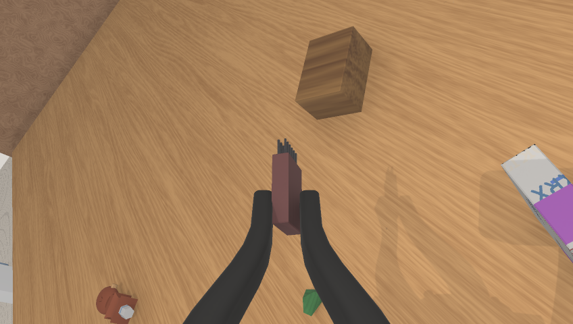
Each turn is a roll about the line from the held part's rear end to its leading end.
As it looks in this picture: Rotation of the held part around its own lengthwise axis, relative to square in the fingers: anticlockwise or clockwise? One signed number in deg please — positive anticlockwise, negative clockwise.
18
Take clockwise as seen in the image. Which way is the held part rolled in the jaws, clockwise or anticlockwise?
anticlockwise
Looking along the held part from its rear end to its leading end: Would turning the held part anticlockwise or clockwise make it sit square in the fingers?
clockwise
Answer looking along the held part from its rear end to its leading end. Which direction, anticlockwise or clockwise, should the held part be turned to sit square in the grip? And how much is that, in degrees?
clockwise, 18°
